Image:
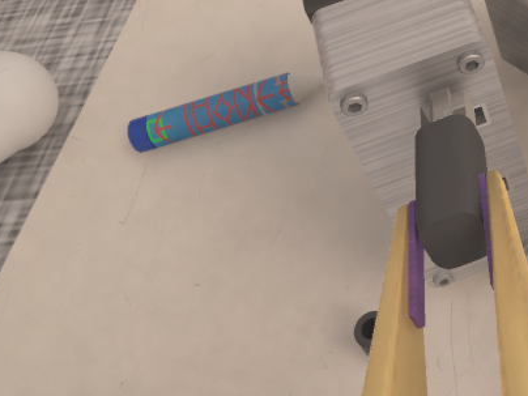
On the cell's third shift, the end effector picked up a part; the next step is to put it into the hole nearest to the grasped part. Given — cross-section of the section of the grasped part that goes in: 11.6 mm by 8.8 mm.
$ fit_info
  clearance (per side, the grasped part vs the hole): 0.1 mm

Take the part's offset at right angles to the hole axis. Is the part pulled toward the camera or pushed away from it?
pulled
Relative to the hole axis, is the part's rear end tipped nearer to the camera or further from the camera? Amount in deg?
17° nearer
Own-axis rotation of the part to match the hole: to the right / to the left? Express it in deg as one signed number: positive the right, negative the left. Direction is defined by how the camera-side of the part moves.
+8
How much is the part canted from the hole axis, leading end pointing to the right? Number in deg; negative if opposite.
+8
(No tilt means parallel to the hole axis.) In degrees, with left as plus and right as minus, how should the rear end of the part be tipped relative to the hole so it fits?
-8°
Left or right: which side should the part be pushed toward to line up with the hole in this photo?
right
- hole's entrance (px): (462, 122)
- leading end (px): (447, 106)
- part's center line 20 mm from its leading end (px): (450, 154)
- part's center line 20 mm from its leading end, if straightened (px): (468, 169)
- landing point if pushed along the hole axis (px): (445, 101)
